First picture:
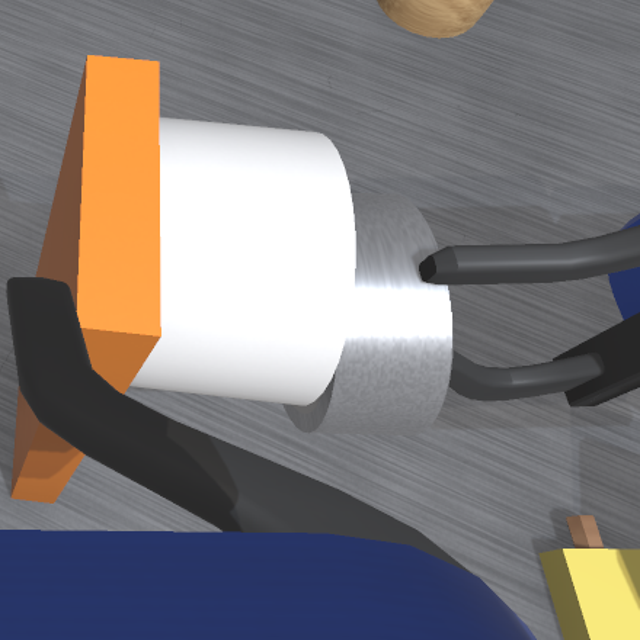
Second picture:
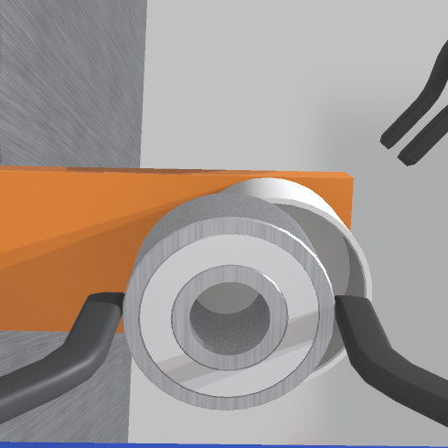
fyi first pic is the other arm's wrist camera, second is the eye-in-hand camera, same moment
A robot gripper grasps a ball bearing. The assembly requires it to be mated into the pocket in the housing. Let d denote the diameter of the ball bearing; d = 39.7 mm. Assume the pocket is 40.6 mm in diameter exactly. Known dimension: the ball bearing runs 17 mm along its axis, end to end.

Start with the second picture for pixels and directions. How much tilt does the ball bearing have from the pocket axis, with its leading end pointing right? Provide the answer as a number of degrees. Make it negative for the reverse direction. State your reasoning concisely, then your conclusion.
Leading end at [226, 282]
10 mm back along its center line: [228, 303]
If it were straight, that would be at [225, 299]
The difference has a component of 2.7 px right
At about 5.08 px/mm, that's 2.7 / 5.08 = 0.5 mm
Its rear end leans asin(0.5 / 10) = 3° that way, so its leading end points left
=> -3
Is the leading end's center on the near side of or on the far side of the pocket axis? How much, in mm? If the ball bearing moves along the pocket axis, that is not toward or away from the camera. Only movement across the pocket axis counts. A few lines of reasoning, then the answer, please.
The second picture: leading end at [226, 282], pocket at [272, 295]
The first picture: leading end at [296, 309], pocket at [302, 265]
Let g be the gap along the axis, d the offset away from the second picture's camera, and s the offset to the right in the second picture
s ≈ -9.7 mm
In the second picture it looks -4.4 mm out along the axis: 0.37 g + 0.93 d + 0.1 s = -4.4
In the first picture it looks -0.5 mm out along the axis: 0.95 g - 0.11 d + 0.3 s = -0.5
Solving: g = 2.0 mm, d = -4.5 mm
=> near side, 4.5 mm
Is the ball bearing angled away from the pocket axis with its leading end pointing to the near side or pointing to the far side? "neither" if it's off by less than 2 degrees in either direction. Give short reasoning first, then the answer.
If it were straight, the ball bearing would be seen about 20° from end-on
It's seen about 24° from end-on
Its rear end leans 24 - 20 = 4° to the far side, so its leading end points to the near side
=> near side
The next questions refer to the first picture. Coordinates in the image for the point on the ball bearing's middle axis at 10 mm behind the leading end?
[356, 310]
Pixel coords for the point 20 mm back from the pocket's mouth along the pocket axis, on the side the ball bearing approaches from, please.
[428, 279]
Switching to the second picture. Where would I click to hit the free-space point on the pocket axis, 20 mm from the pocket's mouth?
[278, 335]
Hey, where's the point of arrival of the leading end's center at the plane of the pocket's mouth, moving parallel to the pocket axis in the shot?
[226, 279]
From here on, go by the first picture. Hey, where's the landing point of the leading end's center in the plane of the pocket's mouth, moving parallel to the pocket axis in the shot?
[284, 308]
